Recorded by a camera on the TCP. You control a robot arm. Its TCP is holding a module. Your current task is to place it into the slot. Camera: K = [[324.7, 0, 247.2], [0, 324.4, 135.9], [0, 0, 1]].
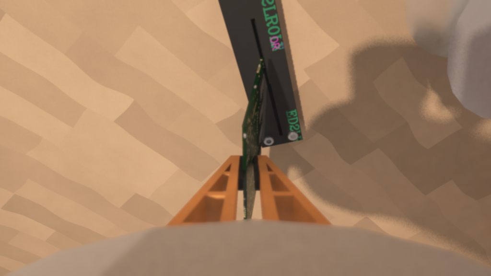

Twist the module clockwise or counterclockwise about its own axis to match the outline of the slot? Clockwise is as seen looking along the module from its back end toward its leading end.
counterclockwise
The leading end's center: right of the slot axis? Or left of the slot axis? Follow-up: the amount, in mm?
left, 5.9 mm
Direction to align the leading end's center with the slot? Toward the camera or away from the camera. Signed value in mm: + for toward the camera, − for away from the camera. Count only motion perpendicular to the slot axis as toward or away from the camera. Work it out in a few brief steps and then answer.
Leading end at (260, 118), slot at (268, 84)
Gap along the axis ≈ 10.8 mm
Pushed straight in, it lands at (260, 108)
Its miss has a component of 23.2 px away from the camera
Scale that way ≈ 1.51 px/mm
Offset = 23.2 / 1.51 = 15.4 mm
Answer: 15.4
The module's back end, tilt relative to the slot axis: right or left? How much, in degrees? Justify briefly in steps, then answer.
Leading end at (260, 118)
50 mm back along its center line: (247, 182)
If it were straight, that would be at (264, 180)
The difference has a component of 17.5 px left
At about 2.24 px/mm, that's 17.5 / 2.24 = 7.8 mm
Its back end leans asin(7.8 / 50) = 9° that way, so its leading end points right
Answer: left, 9 degrees
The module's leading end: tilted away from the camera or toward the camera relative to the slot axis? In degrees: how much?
toward, 2 degrees
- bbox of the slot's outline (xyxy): [250, 20, 282, 134]
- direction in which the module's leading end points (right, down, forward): [0.15, -0.62, 0.77]
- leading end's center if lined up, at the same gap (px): (269, 93)
